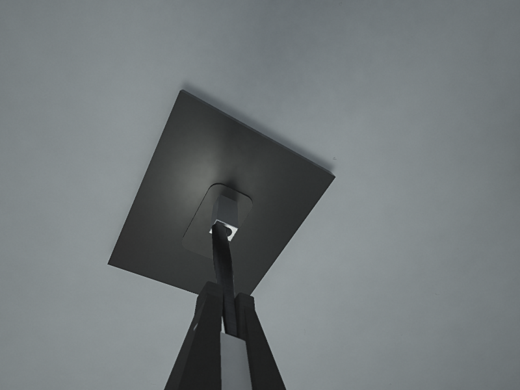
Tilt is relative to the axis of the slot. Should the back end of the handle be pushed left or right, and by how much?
Left, 5°

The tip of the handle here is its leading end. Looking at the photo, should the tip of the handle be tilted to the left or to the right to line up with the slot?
To the right.

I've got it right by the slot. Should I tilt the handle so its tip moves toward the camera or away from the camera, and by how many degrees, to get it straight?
Tip toward the camera, 8°

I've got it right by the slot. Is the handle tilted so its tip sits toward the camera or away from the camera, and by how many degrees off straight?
Tip away from the camera, 8°

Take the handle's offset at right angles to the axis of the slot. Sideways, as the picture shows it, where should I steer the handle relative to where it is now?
Further right

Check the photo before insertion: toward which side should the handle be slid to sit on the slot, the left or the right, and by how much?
The right, 3.7 mm

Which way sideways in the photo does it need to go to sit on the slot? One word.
right

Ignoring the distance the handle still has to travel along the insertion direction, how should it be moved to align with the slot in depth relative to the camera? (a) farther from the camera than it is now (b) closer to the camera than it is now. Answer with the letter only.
a

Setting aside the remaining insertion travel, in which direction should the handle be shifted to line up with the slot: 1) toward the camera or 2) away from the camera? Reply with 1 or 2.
2
